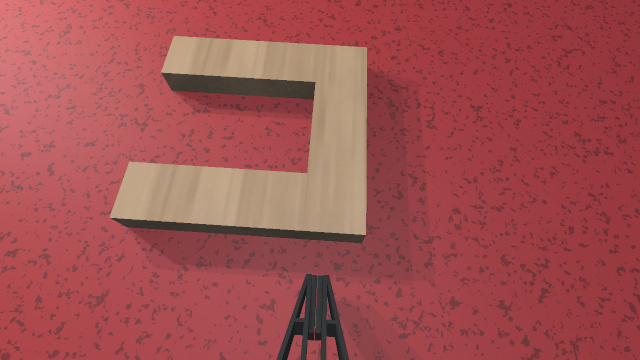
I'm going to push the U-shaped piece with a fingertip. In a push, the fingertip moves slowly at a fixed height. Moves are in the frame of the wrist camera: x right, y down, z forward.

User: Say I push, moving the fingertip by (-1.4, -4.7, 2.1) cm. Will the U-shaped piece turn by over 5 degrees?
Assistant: No.

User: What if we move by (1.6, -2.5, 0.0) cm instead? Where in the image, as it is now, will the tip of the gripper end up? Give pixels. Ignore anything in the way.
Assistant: (357, 216)

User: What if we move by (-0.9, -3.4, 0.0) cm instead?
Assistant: (295, 194)

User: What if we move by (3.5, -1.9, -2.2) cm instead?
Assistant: (423, 243)

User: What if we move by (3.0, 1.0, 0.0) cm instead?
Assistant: (392, 304)
